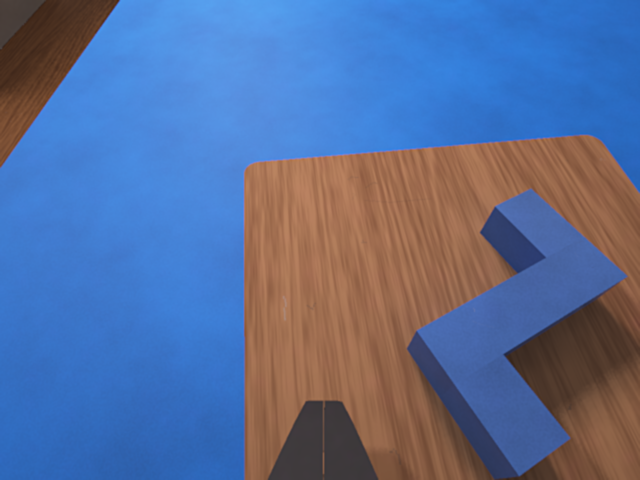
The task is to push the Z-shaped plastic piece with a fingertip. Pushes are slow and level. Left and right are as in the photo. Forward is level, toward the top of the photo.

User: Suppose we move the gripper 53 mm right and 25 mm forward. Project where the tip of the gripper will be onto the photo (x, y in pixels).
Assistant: (460, 336)

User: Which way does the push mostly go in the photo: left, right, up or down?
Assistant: right

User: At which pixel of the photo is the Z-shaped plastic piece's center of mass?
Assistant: (515, 313)

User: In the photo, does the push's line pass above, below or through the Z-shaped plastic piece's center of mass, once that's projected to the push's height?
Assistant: Through it

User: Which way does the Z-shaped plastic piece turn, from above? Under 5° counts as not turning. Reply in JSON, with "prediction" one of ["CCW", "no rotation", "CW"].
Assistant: {"prediction": "no rotation"}

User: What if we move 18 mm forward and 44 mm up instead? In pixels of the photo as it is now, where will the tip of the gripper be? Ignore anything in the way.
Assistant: (323, 308)

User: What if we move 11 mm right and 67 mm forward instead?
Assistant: (348, 245)

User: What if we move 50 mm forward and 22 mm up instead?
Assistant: (323, 252)

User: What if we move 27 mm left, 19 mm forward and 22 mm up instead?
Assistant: (242, 331)

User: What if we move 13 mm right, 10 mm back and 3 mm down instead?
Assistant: (361, 437)
